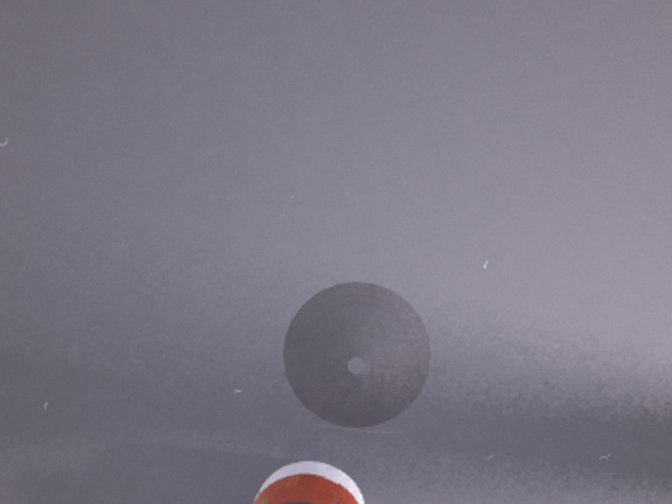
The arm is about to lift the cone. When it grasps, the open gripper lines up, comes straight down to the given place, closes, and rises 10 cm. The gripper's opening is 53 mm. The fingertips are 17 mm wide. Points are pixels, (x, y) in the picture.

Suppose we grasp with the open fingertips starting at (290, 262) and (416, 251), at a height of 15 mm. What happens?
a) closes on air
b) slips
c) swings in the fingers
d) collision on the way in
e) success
a
